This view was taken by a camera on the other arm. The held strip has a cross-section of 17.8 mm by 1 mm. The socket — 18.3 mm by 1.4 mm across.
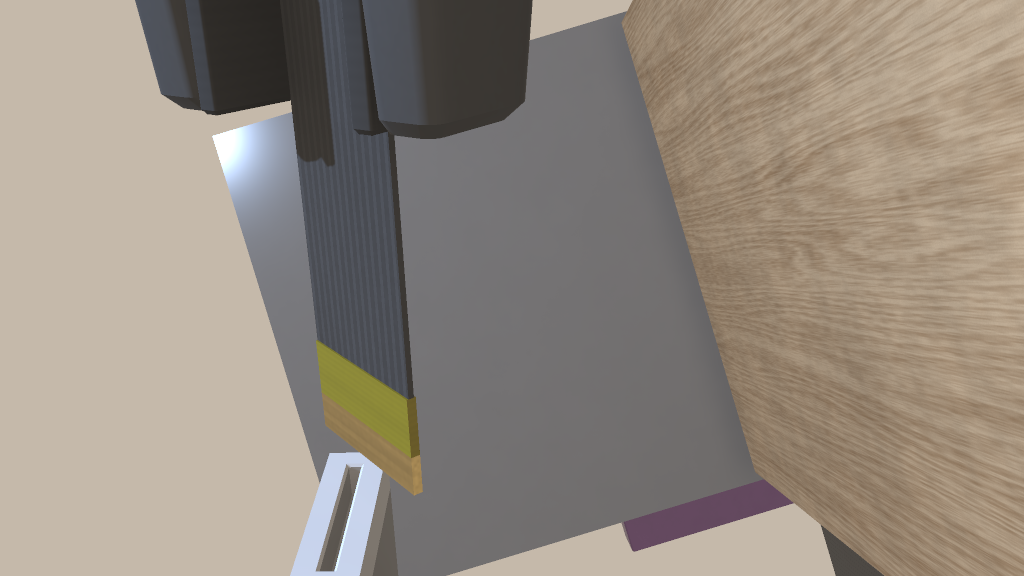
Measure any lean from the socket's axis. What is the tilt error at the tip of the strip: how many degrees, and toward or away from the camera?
2° toward the camera

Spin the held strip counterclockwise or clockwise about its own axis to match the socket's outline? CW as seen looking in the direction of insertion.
Clockwise

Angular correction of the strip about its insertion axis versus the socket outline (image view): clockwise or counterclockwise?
clockwise

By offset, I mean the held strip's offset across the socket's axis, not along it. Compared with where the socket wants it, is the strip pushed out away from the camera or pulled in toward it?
Pulled in

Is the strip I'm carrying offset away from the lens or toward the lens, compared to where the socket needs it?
It's offset toward the lens.

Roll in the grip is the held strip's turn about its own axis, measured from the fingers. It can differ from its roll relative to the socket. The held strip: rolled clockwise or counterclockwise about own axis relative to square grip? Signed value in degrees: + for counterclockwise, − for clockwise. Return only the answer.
-16

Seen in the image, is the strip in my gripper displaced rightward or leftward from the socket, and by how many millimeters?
Rightward, 3.5 mm

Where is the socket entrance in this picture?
(341, 512)

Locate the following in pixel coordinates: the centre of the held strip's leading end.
(370, 456)

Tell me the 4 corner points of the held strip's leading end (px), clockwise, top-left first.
(325, 425), (333, 422), (422, 491), (414, 495)

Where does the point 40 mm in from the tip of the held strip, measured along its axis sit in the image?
(332, 51)

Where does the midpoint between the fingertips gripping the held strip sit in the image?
(333, 112)

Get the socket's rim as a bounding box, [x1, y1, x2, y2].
[319, 464, 361, 569]

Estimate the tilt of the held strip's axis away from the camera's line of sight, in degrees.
60 degrees

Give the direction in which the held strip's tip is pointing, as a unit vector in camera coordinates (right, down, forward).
[0.03, 0.94, 0.35]

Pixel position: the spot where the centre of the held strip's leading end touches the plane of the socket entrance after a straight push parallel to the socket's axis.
(377, 519)
